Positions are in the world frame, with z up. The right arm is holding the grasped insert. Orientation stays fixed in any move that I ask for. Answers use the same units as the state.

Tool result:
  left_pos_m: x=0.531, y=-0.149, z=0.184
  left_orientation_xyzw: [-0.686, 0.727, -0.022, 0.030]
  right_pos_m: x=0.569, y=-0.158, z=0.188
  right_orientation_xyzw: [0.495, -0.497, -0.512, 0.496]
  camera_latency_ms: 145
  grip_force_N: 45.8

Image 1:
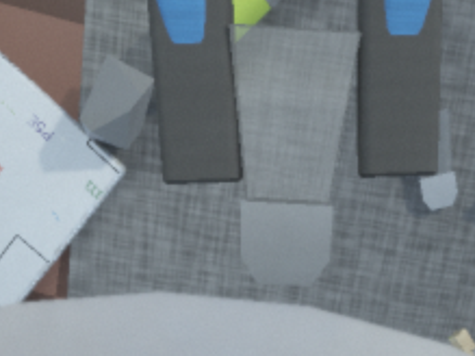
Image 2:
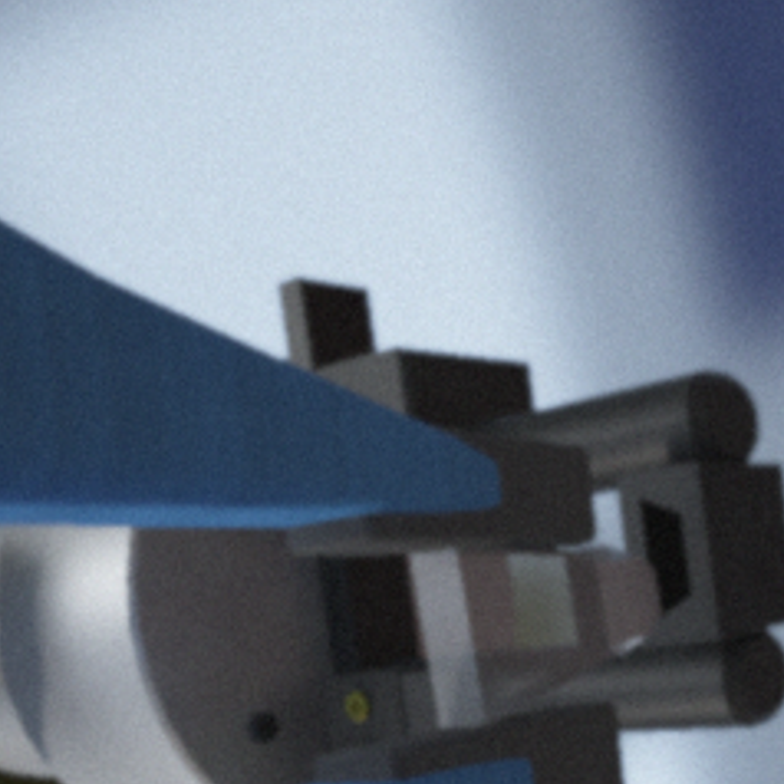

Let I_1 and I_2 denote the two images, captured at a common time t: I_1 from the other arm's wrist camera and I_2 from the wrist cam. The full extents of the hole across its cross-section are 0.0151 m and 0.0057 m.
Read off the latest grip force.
45.8 N
